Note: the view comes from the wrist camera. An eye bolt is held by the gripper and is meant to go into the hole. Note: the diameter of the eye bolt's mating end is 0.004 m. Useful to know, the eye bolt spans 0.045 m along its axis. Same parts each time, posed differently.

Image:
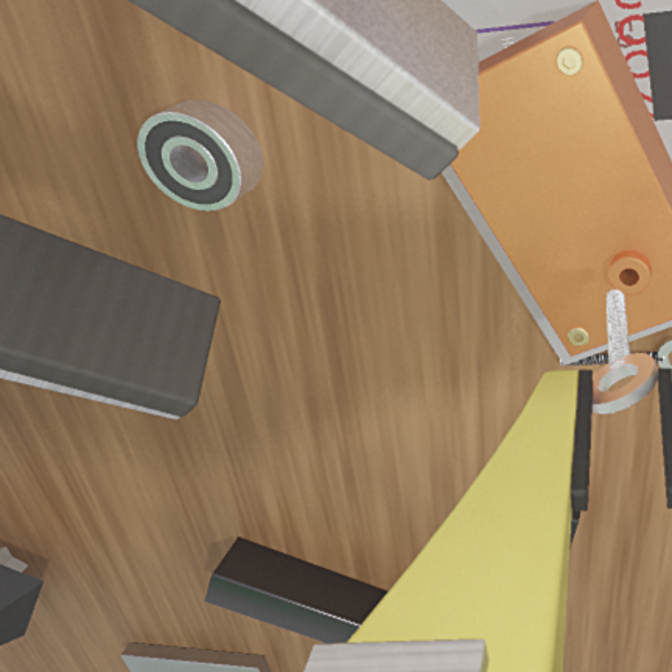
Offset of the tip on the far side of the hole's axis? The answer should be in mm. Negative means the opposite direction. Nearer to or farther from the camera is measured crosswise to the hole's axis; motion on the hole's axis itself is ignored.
0

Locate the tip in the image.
x=615, y=297

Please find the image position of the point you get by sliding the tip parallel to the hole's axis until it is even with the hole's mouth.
x=620, y=274

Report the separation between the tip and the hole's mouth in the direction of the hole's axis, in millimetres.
11

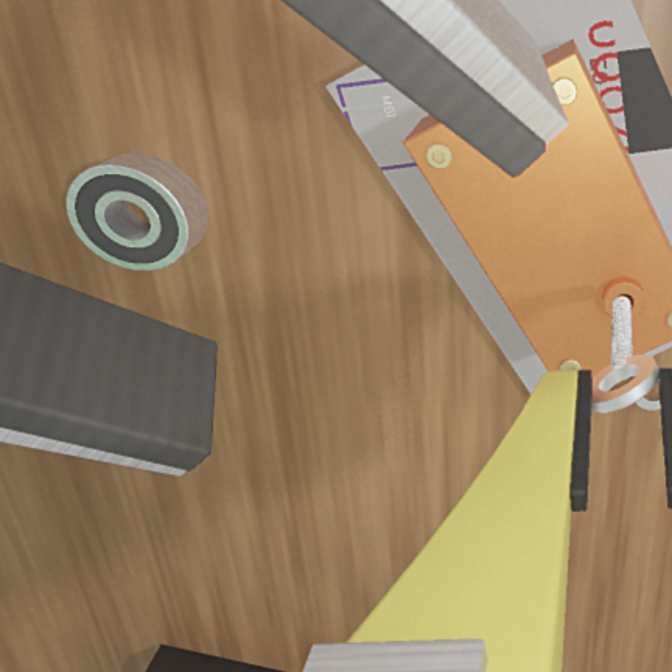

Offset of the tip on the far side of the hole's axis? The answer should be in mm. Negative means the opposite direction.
-4

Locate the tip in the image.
x=621, y=304

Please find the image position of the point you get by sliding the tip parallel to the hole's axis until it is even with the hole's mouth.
x=618, y=289

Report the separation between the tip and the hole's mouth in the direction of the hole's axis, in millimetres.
8
